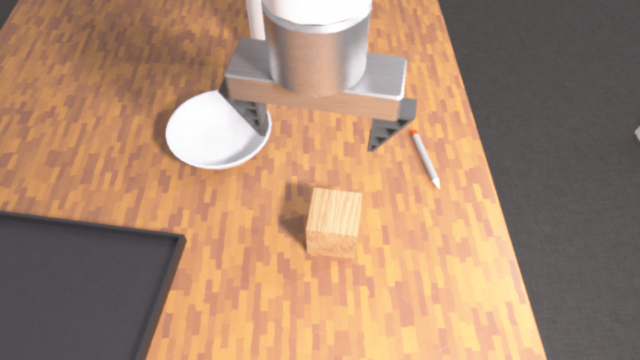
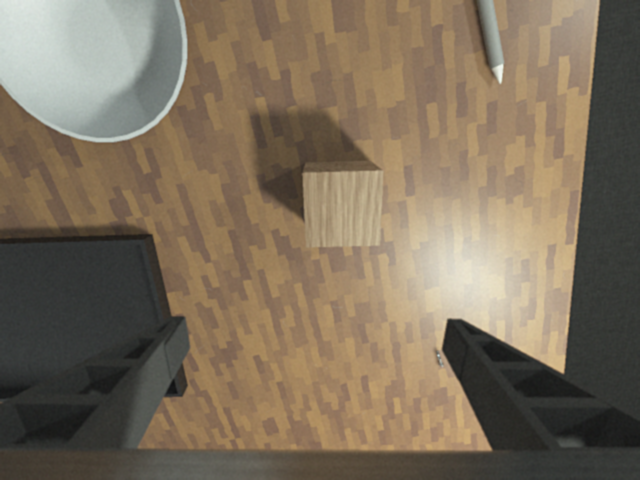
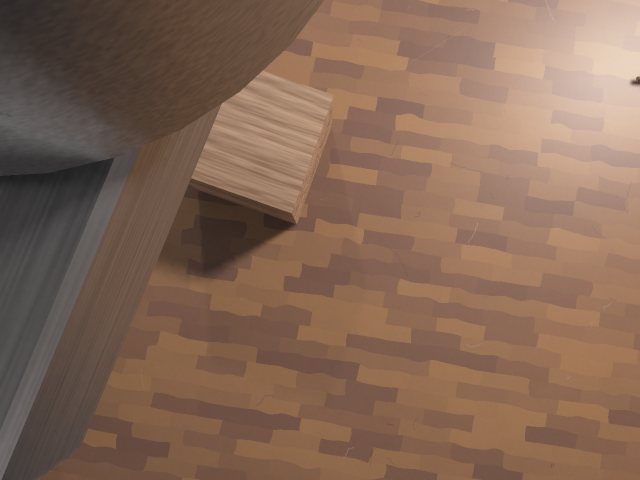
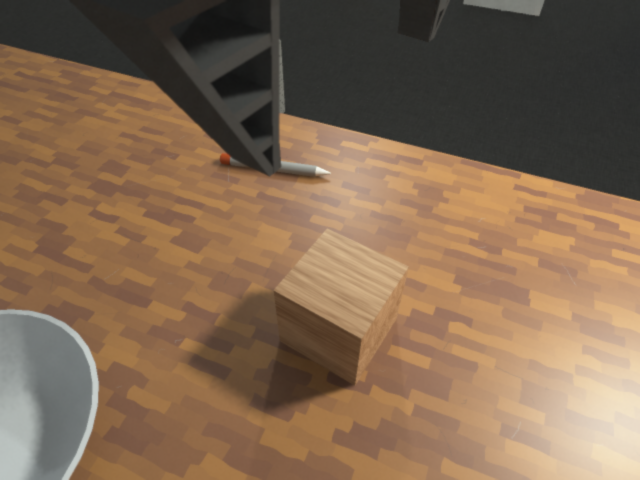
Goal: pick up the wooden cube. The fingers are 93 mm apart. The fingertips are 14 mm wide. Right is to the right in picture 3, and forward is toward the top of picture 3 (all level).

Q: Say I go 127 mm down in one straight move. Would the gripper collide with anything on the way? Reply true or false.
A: false
